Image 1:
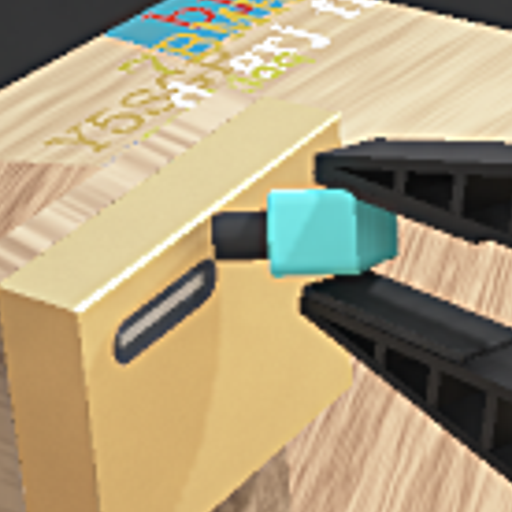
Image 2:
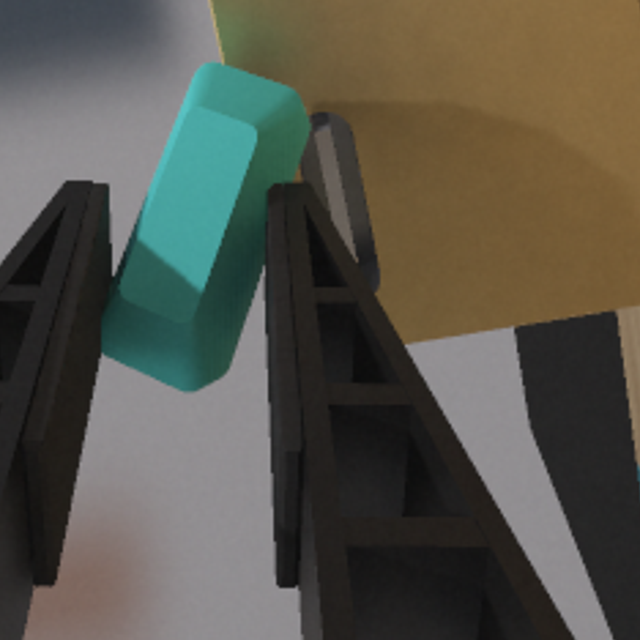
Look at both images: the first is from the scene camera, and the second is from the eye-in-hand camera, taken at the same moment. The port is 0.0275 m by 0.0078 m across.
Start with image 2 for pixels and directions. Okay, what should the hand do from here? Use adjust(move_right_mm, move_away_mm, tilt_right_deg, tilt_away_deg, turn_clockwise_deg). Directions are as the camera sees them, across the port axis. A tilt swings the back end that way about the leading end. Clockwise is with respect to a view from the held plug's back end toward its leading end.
adjust(13.7, 1.9, 5, 32, -30)
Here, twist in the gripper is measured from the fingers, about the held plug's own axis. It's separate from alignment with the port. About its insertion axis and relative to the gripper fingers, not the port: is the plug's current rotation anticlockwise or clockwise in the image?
clockwise
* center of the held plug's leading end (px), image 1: (218, 237)
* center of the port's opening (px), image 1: (166, 310)
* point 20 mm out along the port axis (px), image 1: (274, 343)
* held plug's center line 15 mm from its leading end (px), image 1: (318, 233)
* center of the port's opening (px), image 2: (338, 209)
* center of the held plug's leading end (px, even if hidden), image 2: (232, 229)
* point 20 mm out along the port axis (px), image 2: (352, 295)
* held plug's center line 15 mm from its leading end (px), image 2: (211, 219)
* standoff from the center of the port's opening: 8.3 mm
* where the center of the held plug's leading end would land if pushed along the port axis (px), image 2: (235, 198)
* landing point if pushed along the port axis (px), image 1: (174, 225)
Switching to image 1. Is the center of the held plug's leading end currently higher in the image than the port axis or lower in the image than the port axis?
higher
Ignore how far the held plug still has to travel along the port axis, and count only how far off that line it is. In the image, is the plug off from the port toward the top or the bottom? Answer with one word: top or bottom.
top
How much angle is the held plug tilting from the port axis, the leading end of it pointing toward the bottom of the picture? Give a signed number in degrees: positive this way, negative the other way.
19
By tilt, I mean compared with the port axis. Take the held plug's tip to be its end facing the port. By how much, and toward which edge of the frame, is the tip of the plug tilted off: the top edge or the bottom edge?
19° toward the bottom edge
